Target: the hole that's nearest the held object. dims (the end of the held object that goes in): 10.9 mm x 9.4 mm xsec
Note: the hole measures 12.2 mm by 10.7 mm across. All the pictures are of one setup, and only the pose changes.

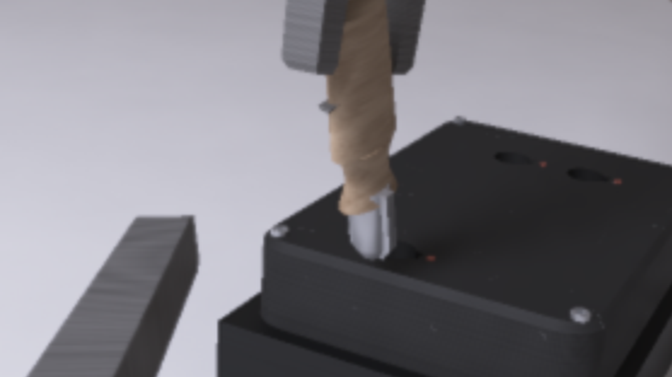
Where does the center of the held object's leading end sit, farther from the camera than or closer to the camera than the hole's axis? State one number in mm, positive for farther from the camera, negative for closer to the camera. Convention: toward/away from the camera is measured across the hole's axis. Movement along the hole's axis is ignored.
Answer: -13.0
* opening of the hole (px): [393, 249]

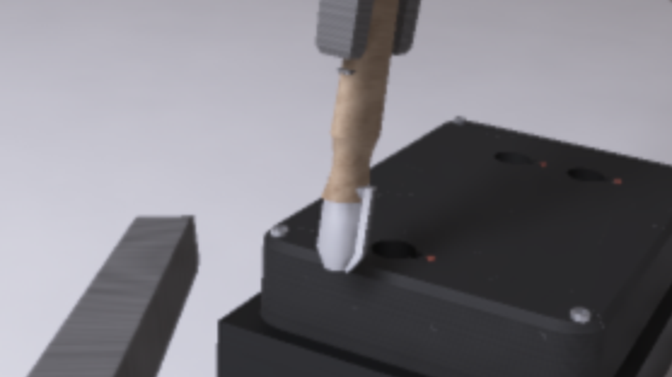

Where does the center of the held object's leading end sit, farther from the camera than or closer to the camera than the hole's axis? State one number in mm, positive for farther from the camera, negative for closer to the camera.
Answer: -17.1
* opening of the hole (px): [393, 249]

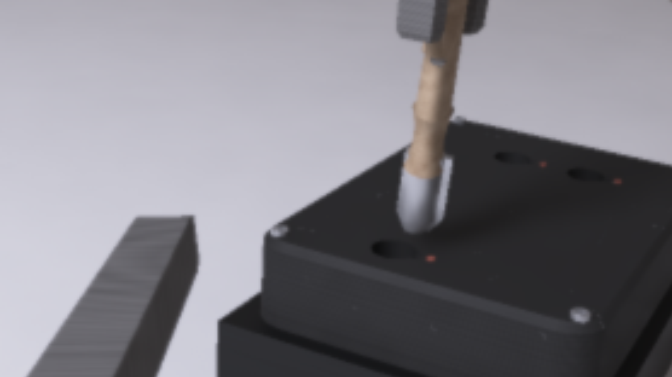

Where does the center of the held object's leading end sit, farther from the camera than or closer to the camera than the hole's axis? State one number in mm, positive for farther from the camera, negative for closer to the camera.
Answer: 1.2
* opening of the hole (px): [393, 249]

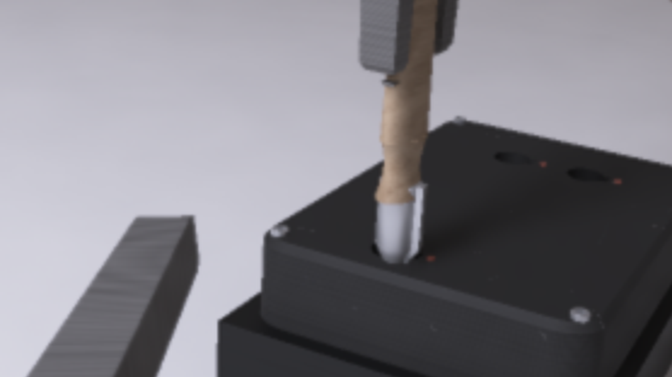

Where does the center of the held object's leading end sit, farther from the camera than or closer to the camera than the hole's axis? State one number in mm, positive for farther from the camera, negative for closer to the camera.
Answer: -5.5
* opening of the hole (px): [393, 249]

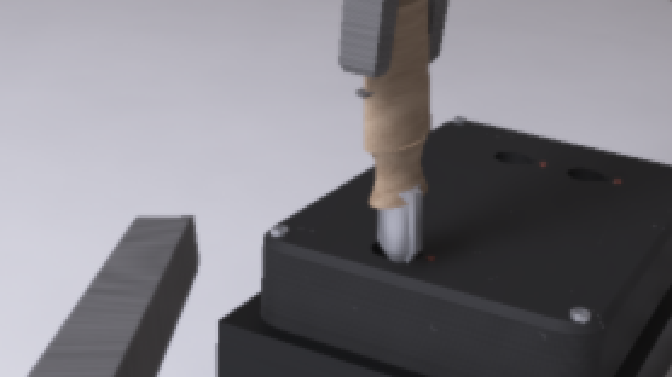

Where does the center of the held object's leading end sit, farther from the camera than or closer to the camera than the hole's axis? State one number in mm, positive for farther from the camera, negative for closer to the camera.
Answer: -6.5
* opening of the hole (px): [393, 249]

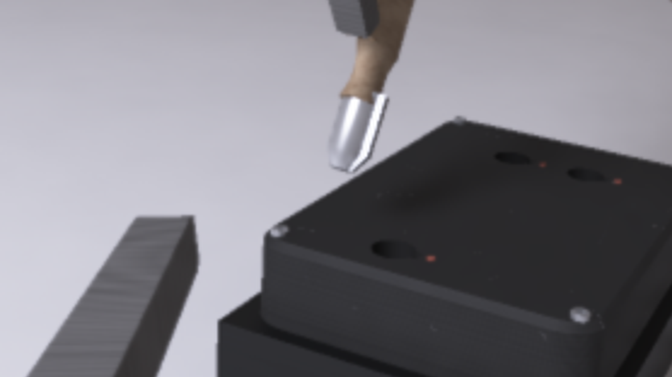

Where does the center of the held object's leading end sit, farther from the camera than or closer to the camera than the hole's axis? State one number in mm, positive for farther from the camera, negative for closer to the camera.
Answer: 7.7
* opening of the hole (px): [393, 249]

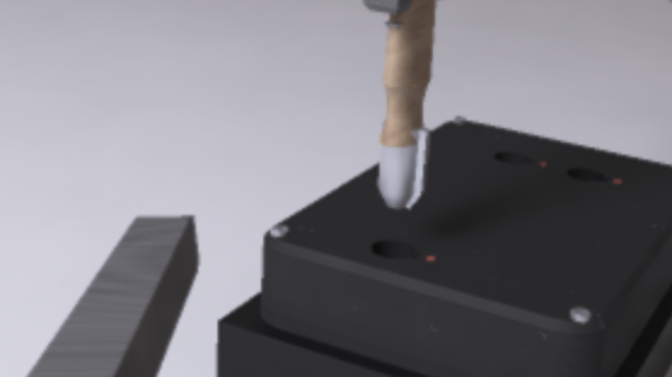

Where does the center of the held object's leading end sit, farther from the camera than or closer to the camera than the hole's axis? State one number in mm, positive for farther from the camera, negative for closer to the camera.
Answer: 0.0
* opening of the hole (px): [393, 249]

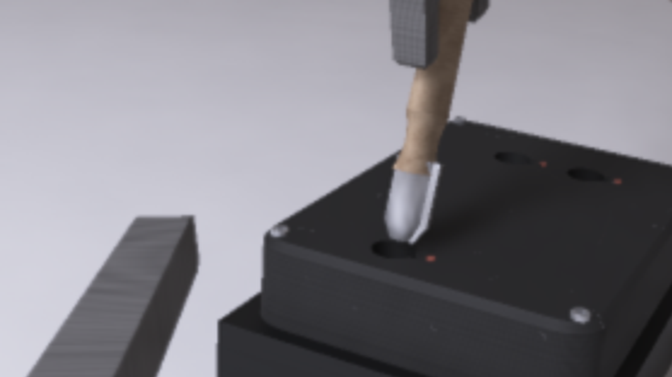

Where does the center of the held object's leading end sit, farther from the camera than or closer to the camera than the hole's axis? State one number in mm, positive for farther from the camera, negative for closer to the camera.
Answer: 0.6
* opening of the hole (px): [393, 249]
